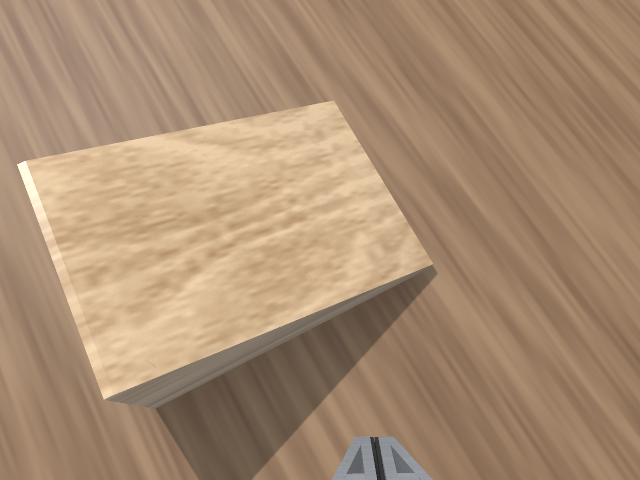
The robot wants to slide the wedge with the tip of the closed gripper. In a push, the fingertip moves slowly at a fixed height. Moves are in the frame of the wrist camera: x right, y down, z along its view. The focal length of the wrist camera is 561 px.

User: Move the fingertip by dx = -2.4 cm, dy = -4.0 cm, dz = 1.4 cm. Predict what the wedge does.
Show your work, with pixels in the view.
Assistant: The push goes from (373, 454) to (269, 270).
In the view, it goes mostly up.
The center of mass is at (206, 247). Projected to the push's height, it's at (203, 242).
The push's line passes right of the center of mass.
Pushing up, right of the center of mass, turns it counterclockwise.
Answer: It slides, and turns counterclockwise by about 10° (seen from above).
